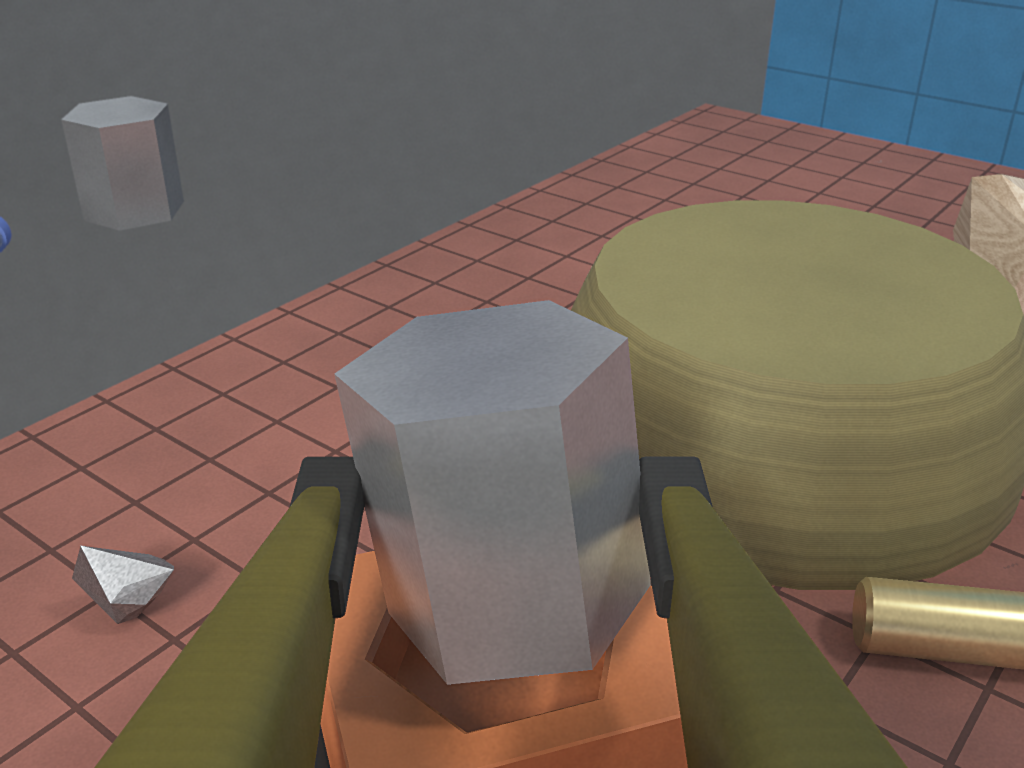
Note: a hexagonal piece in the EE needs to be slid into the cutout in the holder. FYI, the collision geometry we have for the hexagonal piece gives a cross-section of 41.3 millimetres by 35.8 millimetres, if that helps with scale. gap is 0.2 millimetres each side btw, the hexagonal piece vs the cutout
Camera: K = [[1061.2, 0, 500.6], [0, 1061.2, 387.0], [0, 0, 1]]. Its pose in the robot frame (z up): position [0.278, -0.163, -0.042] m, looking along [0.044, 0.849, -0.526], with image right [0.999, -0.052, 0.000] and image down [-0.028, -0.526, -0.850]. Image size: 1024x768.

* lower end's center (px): [518, 599]
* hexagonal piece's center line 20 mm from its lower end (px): [501, 490]

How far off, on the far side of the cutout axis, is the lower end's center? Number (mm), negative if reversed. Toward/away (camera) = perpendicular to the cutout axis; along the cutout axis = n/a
-3.3

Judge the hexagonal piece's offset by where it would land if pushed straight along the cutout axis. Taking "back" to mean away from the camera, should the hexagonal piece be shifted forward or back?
back
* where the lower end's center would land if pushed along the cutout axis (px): [518, 643]

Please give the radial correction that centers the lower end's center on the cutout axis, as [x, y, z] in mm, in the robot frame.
[-3.3, 3.5, 0.0]

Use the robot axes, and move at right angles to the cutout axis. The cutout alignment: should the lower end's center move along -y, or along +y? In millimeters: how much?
3.5 mm +y
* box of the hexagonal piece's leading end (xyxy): [395, 529, 644, 682]

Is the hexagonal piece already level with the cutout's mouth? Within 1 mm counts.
no

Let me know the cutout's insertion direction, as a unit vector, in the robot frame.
[0.00, 0.00, -1.00]
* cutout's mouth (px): [496, 628]

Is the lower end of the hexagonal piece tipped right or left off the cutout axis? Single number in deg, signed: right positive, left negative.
8

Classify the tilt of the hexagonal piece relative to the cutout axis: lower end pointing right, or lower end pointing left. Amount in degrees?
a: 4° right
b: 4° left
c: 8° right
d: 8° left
c

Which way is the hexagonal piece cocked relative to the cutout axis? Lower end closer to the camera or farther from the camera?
closer

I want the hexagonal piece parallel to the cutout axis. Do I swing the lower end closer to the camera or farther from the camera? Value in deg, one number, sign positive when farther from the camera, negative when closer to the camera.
6
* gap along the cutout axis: 9.5 mm

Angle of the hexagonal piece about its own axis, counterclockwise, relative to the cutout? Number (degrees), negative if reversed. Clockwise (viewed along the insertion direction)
-18

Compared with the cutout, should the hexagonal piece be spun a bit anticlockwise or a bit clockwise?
anticlockwise

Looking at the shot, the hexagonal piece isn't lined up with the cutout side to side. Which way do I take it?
Left

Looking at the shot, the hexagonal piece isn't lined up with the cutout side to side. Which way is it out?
Right

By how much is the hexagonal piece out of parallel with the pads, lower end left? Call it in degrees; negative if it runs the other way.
-8
